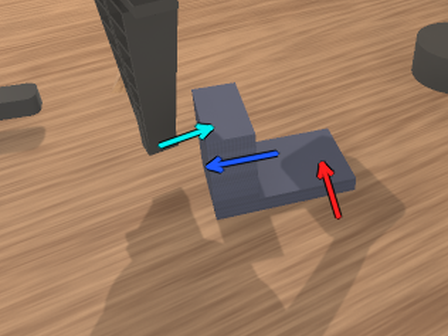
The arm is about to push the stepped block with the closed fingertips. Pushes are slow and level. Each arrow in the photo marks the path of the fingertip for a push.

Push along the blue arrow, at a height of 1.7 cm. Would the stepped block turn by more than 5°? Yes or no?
Yes
